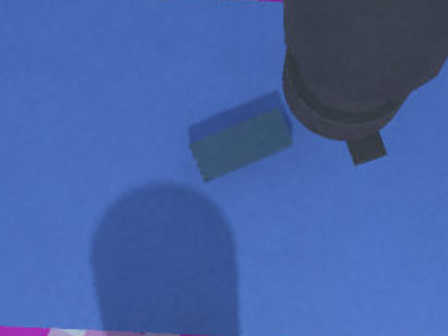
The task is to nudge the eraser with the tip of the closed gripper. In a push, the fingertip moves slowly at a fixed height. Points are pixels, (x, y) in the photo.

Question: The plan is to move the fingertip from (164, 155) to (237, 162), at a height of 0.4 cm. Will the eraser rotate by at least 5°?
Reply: Yes.
